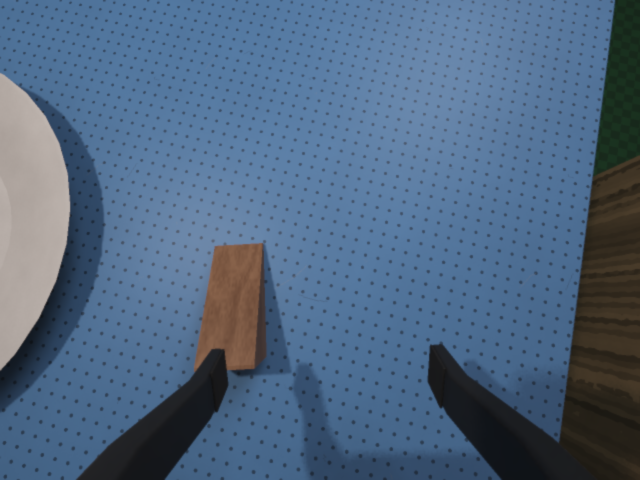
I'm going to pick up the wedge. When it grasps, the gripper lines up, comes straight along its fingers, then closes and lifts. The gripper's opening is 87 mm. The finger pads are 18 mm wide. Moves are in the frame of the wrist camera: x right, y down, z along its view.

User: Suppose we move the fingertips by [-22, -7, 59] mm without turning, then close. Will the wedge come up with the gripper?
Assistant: No
